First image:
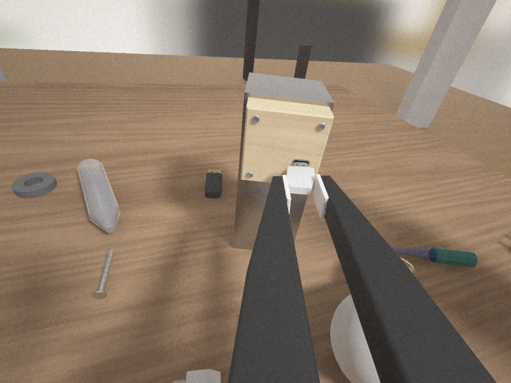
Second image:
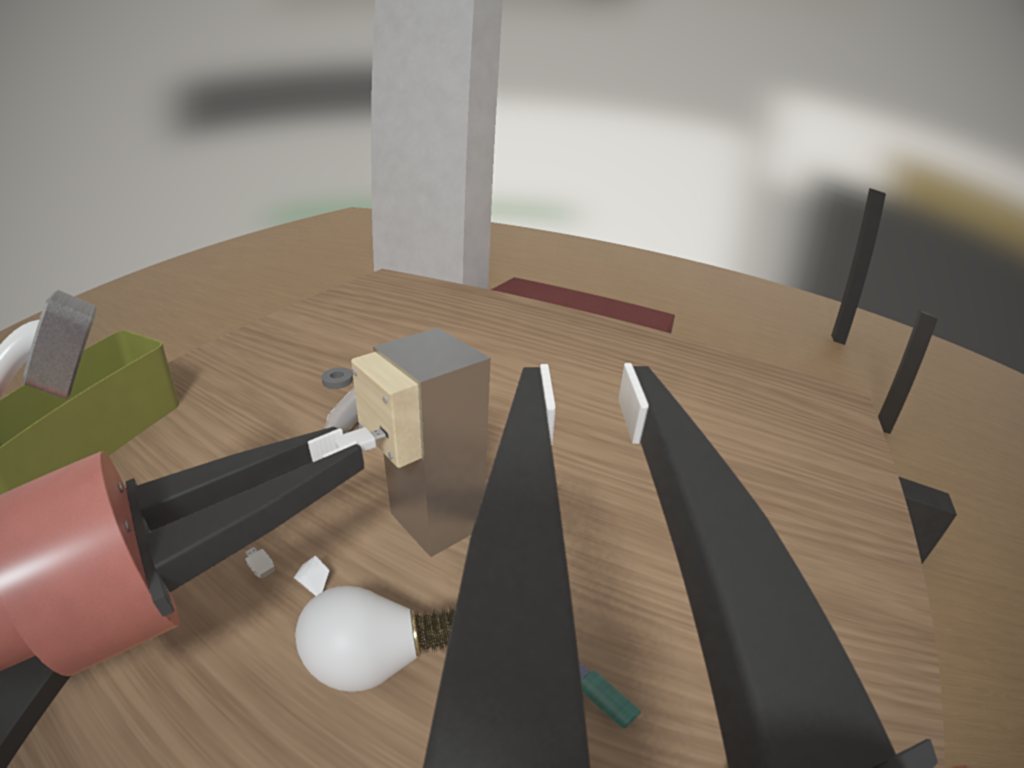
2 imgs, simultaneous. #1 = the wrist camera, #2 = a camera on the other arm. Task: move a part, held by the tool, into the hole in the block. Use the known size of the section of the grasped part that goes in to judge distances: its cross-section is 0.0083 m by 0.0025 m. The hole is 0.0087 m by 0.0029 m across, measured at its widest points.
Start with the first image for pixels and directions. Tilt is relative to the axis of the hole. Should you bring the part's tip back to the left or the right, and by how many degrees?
The left, 6°
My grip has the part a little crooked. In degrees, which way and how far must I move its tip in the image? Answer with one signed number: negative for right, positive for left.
6°
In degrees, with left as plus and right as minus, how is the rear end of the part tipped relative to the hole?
+6°
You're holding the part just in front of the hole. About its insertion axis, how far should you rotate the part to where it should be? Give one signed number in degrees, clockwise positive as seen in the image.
+6°
